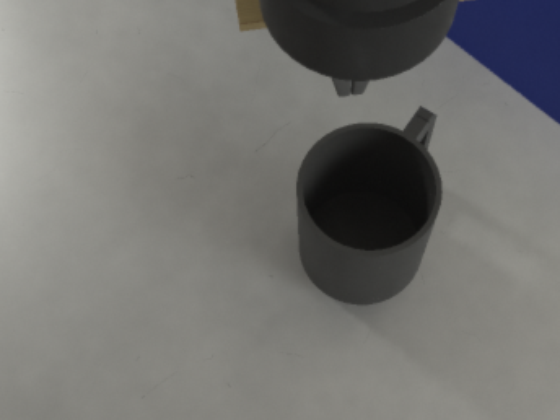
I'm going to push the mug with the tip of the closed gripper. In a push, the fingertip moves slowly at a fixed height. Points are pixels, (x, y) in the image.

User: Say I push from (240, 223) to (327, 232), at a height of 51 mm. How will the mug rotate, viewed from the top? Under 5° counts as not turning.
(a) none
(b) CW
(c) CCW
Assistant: c
